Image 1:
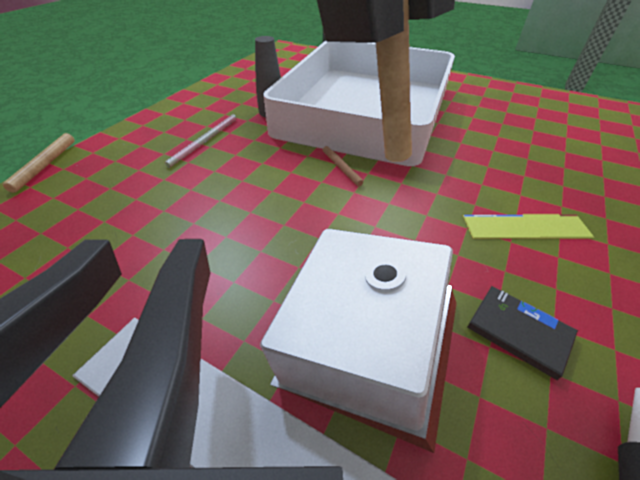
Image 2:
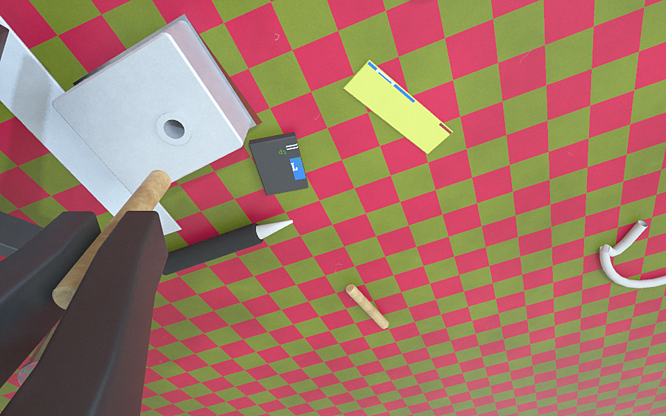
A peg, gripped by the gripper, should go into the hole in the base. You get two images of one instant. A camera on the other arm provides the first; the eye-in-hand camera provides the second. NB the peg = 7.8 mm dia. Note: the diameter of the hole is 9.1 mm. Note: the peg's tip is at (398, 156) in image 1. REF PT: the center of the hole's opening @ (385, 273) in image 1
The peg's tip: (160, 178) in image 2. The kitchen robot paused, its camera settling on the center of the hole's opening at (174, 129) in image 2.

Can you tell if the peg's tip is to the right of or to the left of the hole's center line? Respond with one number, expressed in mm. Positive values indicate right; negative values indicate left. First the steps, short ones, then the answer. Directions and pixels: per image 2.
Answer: Leading end at (160, 178), hole at (174, 129)
Gap along the axis ≈ 45.0 mm
Pushed straight in, it lands at (192, 129)
Its miss has a component of 18.0 px right
Scale that way ≈ 2.28 px/mm
Offset = 18.0 / 2.28 = 7.9 mm
=> 7.9
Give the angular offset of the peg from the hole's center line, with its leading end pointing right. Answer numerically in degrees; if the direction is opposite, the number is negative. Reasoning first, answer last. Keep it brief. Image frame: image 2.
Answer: Leading end at (160, 178)
50 mm back along its center line: (91, 269)
If it were straight, that would be at (101, 272)
The difference has a component of 8.4 px left
At about 3.86 px/mm, that's 8.4 / 3.86 = 2.2 mm
Its rear end leans asin(2.2 / 50) = 3° that way, so its leading end points right
=> 3
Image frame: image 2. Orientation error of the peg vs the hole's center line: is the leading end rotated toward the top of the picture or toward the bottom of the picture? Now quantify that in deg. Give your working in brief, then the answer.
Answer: Leading end at (160, 178)
50 mm back along its center line: (91, 269)
If it were straight, that would be at (101, 272)
The difference has a component of 3.3 px toward the top of the picture
At about 3.14 px/mm, that's 3.3 / 3.14 = 1.1 mm
Its rear end leans asin(1.1 / 50) = 1° that way, so its leading end points toward the bottom of the picture
=> 1° down
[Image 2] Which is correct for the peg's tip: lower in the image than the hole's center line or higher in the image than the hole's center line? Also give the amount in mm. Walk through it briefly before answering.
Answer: Leading end at (160, 178), hole at (174, 129)
Gap along the axis ≈ 45.0 mm
Pushed straight in, it lands at (192, 129)
Its miss has a component of 0.2 px toward the top of the picture
Scale that way ≈ 2.18 px/mm
Offset = 0.2 / 2.18 = 0.1 mm
=> 0.1 mm higher
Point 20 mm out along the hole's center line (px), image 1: (383, 232)
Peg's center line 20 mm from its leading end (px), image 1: (394, 87)
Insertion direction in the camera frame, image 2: [-0.01, -0.56, 0.83]
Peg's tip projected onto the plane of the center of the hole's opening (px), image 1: (398, 261)
